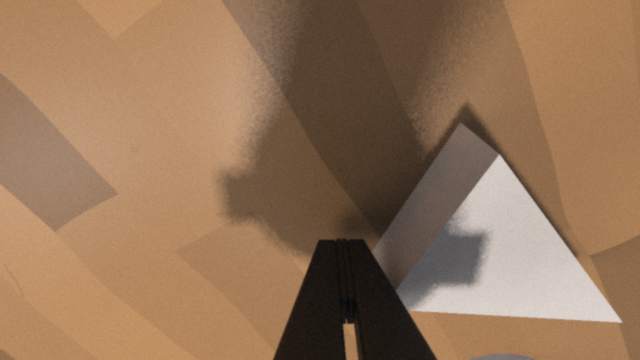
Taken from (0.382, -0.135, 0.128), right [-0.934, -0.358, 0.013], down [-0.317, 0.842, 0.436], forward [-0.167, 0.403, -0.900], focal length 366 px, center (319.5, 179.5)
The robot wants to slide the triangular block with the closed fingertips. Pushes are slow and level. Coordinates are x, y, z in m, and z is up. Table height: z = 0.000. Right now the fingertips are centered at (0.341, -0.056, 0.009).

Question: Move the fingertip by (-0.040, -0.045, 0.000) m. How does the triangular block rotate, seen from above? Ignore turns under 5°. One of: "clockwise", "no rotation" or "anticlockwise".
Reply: clockwise
